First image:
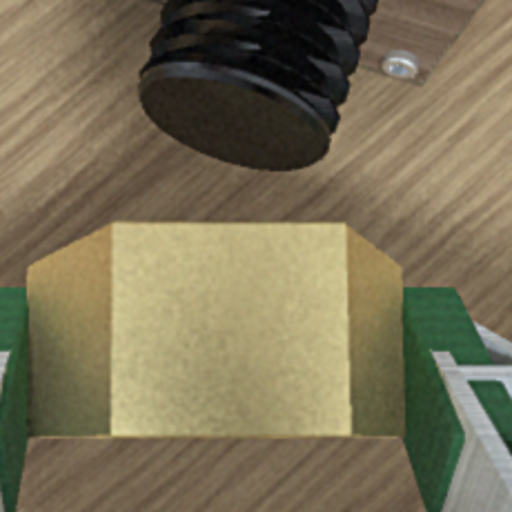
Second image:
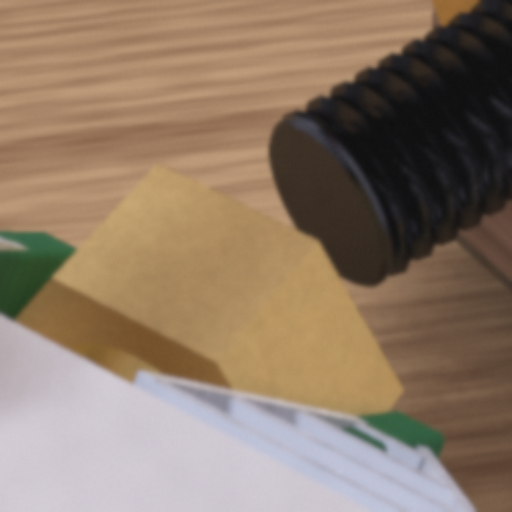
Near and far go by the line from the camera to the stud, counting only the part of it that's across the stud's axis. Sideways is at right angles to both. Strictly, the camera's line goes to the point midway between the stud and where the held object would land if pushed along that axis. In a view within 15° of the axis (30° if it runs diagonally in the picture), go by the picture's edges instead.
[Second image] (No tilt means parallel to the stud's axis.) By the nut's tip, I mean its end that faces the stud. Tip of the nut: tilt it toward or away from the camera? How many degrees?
Toward, 11°
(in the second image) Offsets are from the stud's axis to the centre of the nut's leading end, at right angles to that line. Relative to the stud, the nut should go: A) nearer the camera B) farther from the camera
A
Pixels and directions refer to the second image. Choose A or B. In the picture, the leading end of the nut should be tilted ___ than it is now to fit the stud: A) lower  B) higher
A
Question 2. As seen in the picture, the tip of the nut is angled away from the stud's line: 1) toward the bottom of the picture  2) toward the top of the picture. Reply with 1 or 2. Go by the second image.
2
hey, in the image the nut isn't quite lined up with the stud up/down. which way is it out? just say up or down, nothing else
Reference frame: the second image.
down
